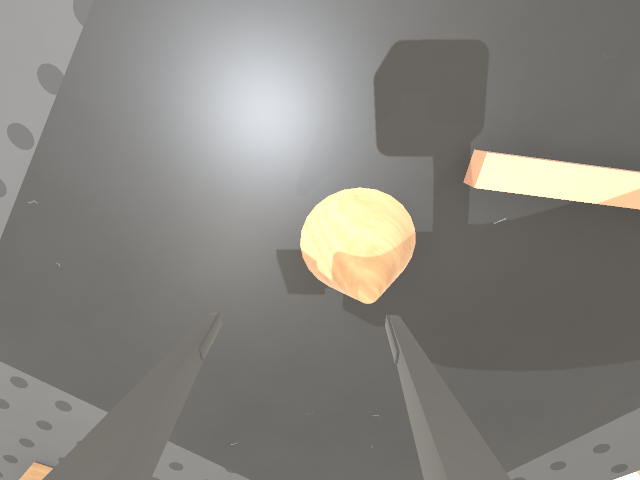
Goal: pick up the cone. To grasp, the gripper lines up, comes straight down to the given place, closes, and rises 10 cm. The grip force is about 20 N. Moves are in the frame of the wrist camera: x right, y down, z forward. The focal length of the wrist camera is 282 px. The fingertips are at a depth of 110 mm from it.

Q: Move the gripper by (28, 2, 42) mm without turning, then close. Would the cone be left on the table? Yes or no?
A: Yes
